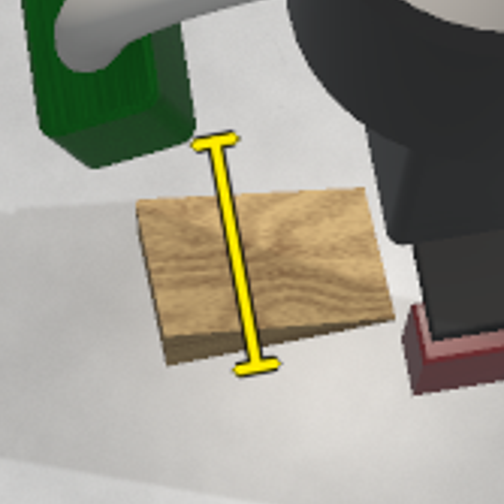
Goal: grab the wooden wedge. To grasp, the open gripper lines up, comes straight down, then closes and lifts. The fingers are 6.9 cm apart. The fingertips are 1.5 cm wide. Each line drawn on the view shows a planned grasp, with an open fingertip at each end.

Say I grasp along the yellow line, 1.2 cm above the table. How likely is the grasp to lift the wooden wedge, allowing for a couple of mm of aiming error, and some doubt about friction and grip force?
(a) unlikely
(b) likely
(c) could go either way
b
